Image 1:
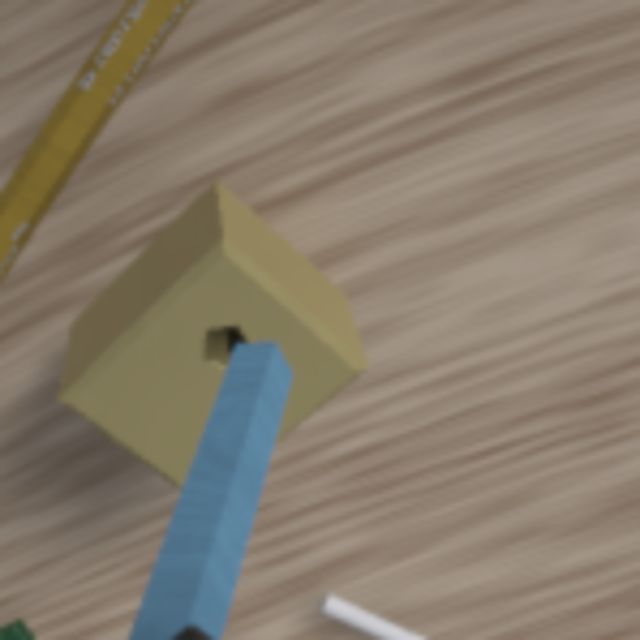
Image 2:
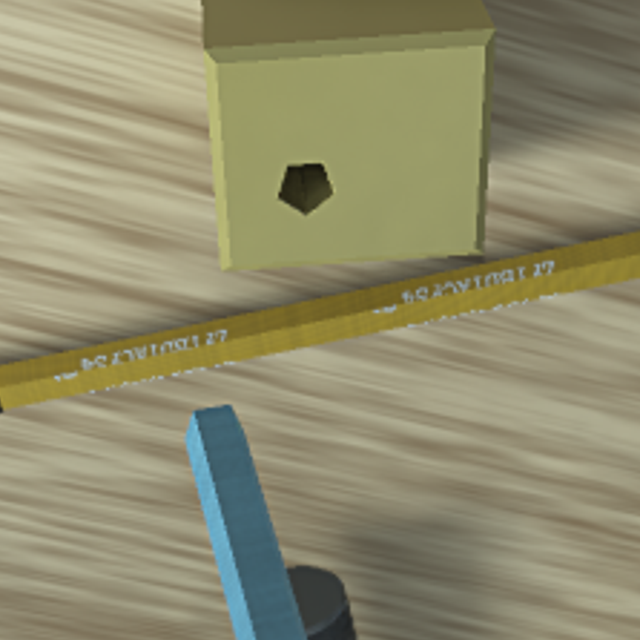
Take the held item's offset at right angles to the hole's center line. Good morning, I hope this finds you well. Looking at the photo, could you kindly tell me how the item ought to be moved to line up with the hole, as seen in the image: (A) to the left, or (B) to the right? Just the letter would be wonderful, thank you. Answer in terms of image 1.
A

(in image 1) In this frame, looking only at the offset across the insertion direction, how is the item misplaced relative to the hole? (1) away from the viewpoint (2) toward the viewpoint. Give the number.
2

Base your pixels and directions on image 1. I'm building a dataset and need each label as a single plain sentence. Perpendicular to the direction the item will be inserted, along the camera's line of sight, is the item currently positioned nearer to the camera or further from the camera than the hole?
It is positioned nearer to the camera.

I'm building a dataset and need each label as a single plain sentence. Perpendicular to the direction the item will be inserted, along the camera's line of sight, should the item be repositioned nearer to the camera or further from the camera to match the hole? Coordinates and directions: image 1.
It should be repositioned further from the camera.

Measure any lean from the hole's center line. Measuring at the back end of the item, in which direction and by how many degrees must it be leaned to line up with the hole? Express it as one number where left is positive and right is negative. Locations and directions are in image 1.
-12.0°
